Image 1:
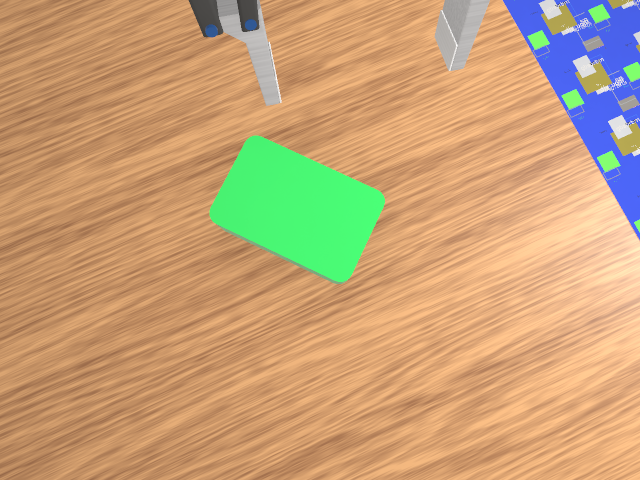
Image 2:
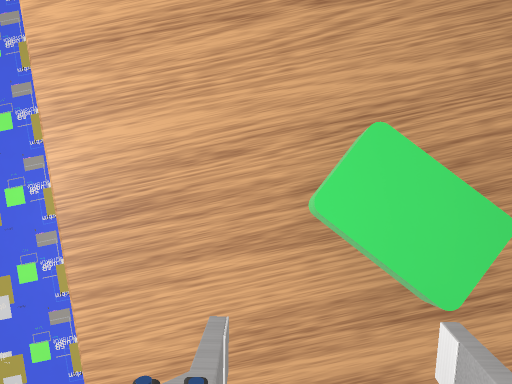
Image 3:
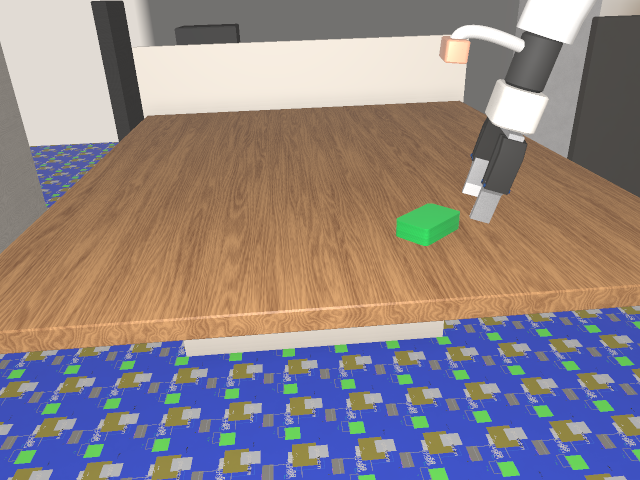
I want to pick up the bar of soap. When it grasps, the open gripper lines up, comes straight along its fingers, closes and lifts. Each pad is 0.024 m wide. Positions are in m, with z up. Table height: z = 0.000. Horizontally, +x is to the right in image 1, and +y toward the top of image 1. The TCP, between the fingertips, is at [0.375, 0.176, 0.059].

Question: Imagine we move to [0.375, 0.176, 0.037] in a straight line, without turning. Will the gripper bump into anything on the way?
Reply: No
